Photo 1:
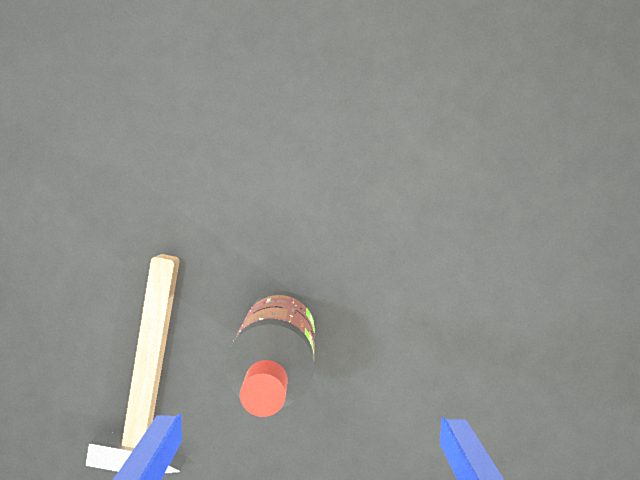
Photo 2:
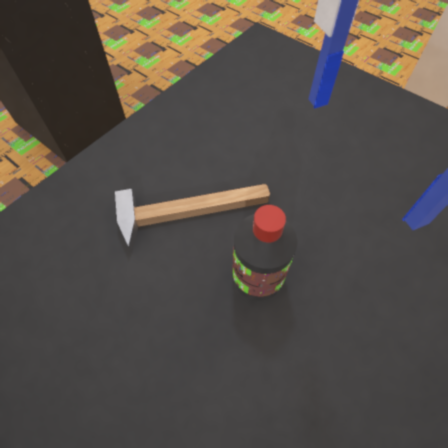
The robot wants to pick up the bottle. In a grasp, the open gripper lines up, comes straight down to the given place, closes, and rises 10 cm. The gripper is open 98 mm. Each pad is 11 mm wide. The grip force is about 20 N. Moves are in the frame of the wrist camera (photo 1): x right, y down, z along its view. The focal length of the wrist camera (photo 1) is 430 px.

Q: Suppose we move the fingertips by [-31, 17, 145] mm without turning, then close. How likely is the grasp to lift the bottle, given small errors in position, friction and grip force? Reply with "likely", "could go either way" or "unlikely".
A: likely
